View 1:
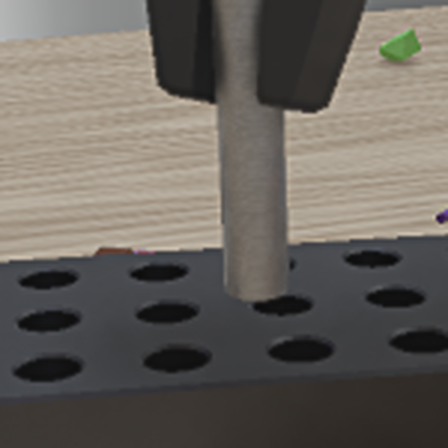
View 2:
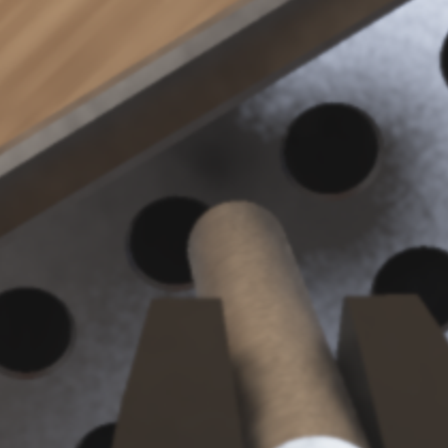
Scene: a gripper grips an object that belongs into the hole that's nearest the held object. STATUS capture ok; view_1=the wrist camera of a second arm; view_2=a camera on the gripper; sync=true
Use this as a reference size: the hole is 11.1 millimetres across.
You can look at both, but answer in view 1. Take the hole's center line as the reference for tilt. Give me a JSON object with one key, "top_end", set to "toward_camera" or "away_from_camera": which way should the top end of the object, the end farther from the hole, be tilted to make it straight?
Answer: {"top_end": "away_from_camera"}

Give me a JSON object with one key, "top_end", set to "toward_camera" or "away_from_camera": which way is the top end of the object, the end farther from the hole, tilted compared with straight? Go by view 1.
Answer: {"top_end": "toward_camera"}

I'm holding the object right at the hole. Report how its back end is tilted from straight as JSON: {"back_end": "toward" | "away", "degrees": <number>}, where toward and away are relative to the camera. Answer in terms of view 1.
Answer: {"back_end": "toward", "degrees": 2}

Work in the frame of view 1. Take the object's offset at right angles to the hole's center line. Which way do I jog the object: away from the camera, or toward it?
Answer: away

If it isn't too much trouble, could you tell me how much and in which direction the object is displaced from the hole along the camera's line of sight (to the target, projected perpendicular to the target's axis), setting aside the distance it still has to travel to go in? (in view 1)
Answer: 2 mm toward the camera

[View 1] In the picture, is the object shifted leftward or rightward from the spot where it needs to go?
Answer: It's shifted leftward.

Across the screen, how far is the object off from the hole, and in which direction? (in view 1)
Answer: 7 mm to the left
